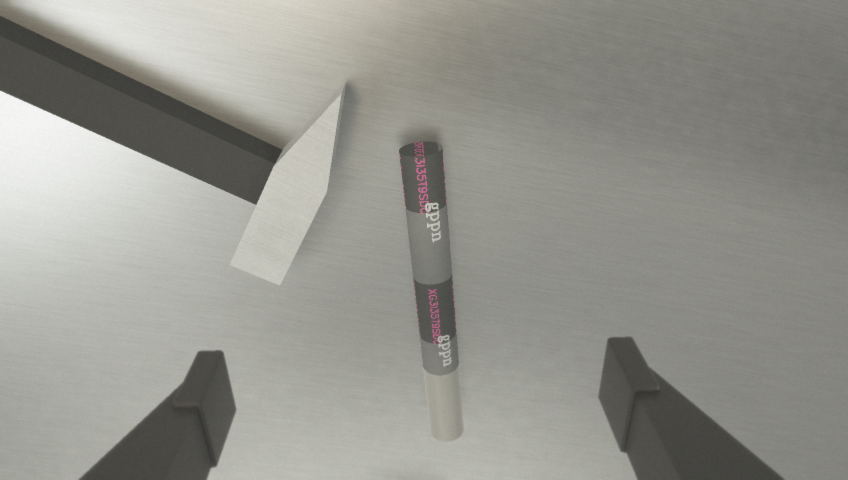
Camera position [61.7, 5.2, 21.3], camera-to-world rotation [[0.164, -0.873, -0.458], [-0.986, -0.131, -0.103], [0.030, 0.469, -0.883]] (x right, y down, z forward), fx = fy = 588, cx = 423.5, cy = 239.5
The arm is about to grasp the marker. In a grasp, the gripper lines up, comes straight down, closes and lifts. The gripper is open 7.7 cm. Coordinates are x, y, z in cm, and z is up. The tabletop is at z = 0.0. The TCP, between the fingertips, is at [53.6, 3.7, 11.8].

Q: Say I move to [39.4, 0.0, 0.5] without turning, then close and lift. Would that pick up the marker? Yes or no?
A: No

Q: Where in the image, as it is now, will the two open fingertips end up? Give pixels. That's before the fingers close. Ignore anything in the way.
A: [363, 453] and [519, 447]

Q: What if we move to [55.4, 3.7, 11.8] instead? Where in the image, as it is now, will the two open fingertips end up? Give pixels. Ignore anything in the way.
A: [232, 311] and [628, 298]

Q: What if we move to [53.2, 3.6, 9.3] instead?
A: [263, 323] and [572, 313]

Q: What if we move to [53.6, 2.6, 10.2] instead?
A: [297, 338] and [625, 327]
